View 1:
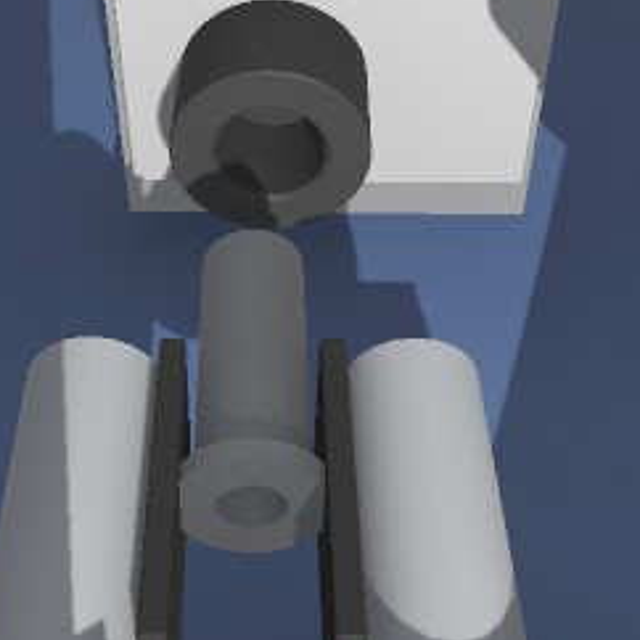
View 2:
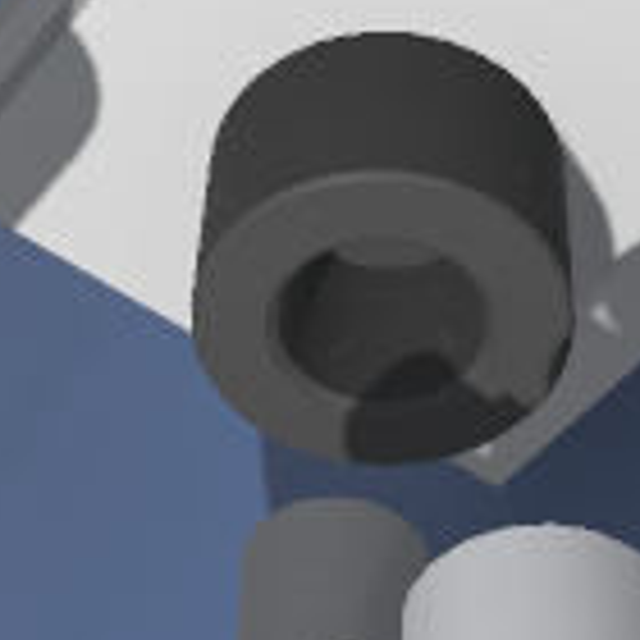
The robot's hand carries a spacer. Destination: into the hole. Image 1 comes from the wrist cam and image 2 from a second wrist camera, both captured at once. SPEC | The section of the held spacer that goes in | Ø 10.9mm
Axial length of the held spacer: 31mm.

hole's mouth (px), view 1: x=269, y=155
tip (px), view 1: x=253, y=266
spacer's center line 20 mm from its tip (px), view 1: x=252, y=411
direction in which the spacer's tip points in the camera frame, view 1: [0.00, -0.65, 0.76]
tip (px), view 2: x=335, y=565
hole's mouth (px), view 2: x=382, y=330
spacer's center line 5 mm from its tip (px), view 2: x=334, y=627
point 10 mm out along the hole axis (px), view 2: x=379, y=434
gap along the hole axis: 21.6 mm
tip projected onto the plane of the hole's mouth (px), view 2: x=346, y=327
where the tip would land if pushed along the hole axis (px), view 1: x=259, y=143
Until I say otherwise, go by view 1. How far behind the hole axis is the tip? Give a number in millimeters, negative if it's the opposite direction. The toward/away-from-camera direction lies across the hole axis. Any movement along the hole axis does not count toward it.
-1.9
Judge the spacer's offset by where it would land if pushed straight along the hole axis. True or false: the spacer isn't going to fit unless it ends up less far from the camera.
False
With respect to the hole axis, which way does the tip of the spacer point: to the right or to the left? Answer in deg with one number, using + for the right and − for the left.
-2
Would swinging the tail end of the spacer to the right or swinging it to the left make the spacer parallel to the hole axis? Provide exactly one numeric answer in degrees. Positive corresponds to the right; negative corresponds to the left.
-2
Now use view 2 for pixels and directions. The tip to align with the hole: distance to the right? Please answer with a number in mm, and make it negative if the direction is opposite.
2.3
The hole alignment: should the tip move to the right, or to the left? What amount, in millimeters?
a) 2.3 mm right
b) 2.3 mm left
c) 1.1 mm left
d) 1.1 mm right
a
